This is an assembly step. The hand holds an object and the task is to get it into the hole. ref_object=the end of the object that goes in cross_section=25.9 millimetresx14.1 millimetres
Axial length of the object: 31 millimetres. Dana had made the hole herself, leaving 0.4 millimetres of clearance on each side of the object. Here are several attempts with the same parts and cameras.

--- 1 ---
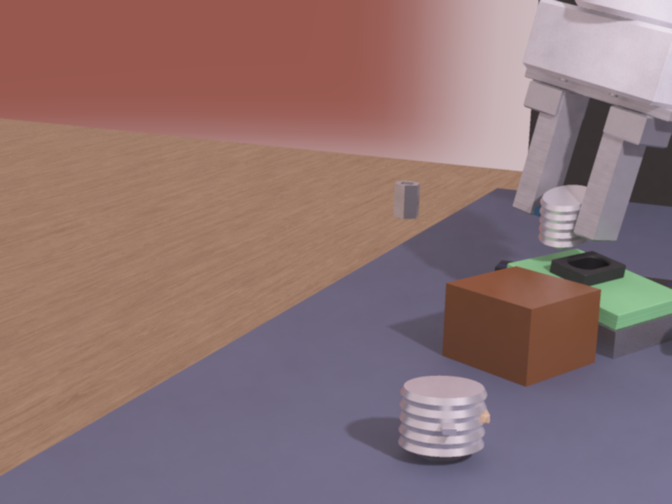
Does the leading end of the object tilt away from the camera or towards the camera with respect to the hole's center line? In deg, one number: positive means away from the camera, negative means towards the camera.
8.4
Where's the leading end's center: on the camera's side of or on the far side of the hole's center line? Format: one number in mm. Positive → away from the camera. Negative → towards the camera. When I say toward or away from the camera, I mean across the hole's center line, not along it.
10.9
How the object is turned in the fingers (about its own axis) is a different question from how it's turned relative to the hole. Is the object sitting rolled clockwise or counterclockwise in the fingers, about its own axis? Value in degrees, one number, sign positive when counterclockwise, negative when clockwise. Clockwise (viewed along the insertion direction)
0.2
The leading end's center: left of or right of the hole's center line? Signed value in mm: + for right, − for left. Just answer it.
-14.6

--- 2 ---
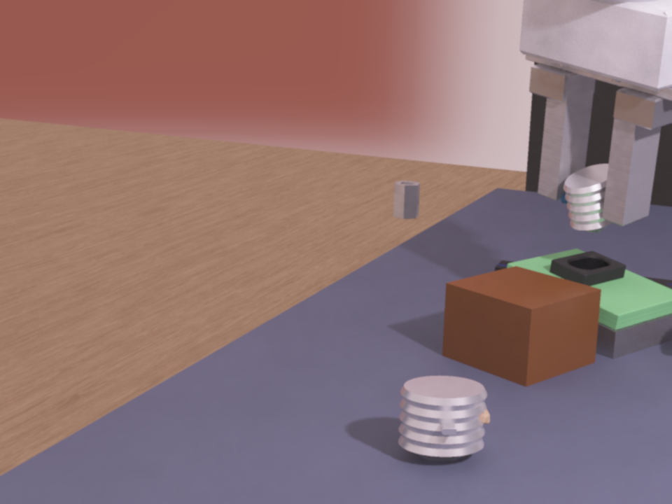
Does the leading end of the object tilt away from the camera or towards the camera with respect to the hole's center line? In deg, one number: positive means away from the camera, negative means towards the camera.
9.1
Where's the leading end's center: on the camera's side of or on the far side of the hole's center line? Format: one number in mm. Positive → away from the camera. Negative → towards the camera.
2.4
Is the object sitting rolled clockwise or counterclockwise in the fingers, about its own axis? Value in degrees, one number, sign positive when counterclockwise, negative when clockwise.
1.7
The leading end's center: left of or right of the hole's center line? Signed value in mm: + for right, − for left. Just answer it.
1.8

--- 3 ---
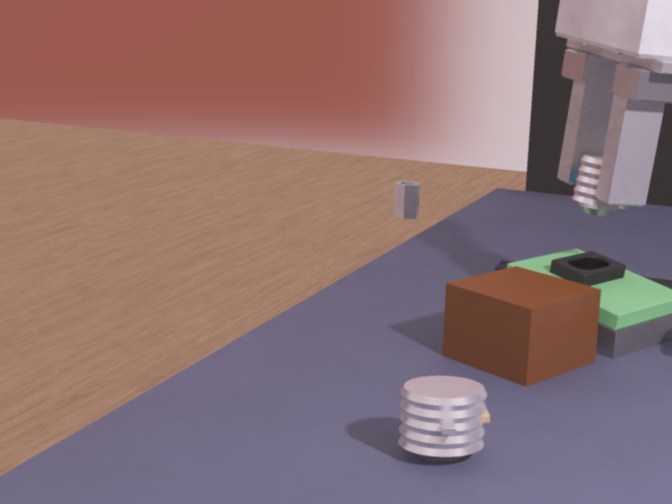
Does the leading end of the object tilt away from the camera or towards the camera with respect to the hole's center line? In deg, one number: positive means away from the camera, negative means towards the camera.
-10.6
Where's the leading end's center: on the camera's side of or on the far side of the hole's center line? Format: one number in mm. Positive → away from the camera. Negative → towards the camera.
2.4
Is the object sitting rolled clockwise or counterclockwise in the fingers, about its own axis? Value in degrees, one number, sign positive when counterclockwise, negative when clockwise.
21.0
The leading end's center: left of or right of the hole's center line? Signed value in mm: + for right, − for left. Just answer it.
-1.1

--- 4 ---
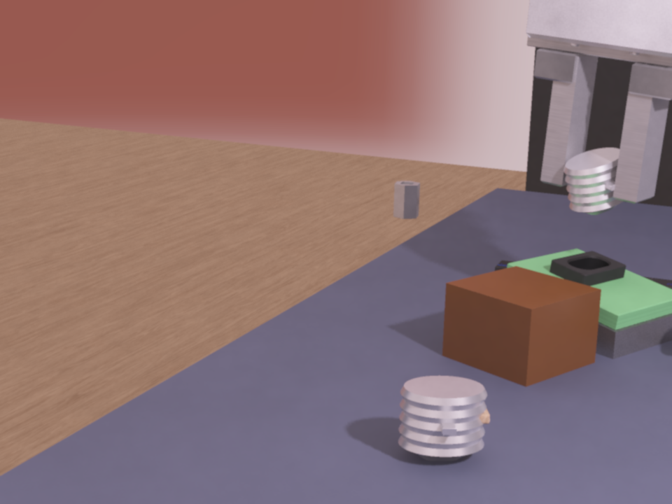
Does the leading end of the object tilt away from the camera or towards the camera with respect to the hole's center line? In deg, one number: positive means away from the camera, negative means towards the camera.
9.6
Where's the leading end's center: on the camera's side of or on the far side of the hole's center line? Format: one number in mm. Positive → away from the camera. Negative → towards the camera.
6.7
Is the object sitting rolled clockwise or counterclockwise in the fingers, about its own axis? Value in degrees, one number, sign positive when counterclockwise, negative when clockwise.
-29.1
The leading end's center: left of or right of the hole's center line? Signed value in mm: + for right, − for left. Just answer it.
0.8
